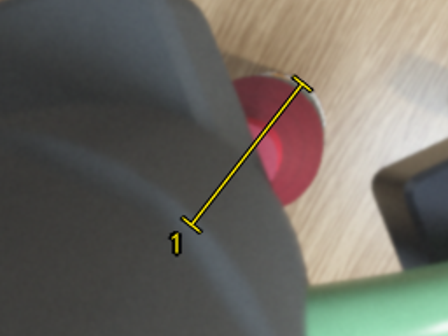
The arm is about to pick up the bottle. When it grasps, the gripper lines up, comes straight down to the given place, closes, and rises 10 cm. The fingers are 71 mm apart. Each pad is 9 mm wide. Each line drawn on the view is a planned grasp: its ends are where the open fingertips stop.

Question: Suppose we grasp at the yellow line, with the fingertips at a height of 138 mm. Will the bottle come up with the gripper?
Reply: Yes
